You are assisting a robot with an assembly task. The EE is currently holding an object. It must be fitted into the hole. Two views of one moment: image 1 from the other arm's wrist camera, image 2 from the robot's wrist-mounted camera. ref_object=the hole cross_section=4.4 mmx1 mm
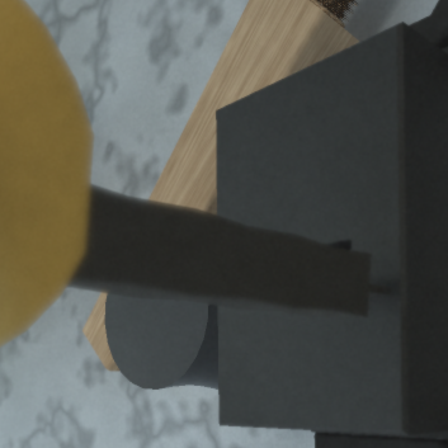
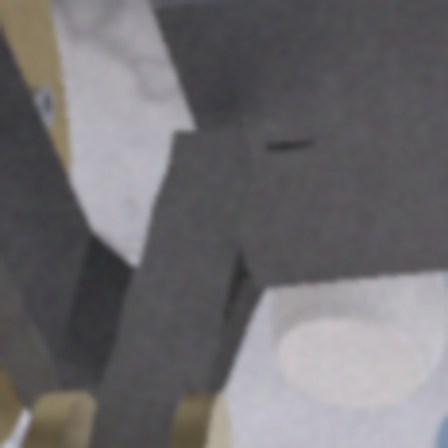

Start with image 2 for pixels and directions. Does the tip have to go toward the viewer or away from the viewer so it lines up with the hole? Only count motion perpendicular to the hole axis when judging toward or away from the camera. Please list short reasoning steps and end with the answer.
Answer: Image 2: tip at (224, 114), hole at (291, 146)
Image 1: tip at (373, 292), hole at (333, 247)
Let g be the gap along the axis, d the offset away from image 2's camera, and s the offset to the right in image 2
s ≈ -6.5 mm
In image 2 it looks -2.1 mm out along the axis: 0.69 g + 0.72 d + 0.03 s = -2.1
In image 1 it looks 3.2 mm across the axis (down is positive): -1.0 d - 0.04 s = 3.2
Solving: g = 0.3 mm, d = -2.9 mm
Answer: Away

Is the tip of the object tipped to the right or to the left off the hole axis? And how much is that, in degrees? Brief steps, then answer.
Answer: Tip at (224, 114)
30 mm back along its center line: (155, 390)
If it were straight, that would be at (171, 390)
The difference has a component of 15.2 px to the left
At about 13.73 px/mm, that's 15.2 / 13.73 = 1.1 mm
Its rear end leans asin(1.1 / 30) = 2° that way, so its tip points to the right
Answer: Right, 2°

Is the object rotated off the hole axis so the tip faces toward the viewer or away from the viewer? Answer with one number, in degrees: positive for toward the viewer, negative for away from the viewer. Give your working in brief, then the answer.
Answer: If it were straight, the object would be seen about 43° from end-on
It's seen about 44° from end-on
Its rear end leans 44 - 43 = 1° away from the viewer, so its tip points toward the viewer
Answer: +1

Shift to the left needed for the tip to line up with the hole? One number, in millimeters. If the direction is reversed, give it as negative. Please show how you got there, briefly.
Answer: Tip at (224, 114), hole at (291, 146)
Gap along the axis ≈ 0.2 mm
Pushed straight in, it lands at (224, 112)
Its miss has a component of 71.1 px to the left
Scale that way ≈ 10.93 px/mm
Offset = 71.1 / 10.93 = 6.5 mm
Answer: -6.5
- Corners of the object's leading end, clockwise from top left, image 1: (355, 289), (391, 287), (391, 295), (355, 296)
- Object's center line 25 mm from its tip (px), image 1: (137, 251)
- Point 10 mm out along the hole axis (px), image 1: (257, 229)
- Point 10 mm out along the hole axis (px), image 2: (280, 225)
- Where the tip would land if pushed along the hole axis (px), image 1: (374, 292)

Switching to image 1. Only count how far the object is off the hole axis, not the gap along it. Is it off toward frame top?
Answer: No

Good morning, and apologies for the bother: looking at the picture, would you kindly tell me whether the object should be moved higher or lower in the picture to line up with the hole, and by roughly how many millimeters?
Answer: Higher, by 3.4 mm
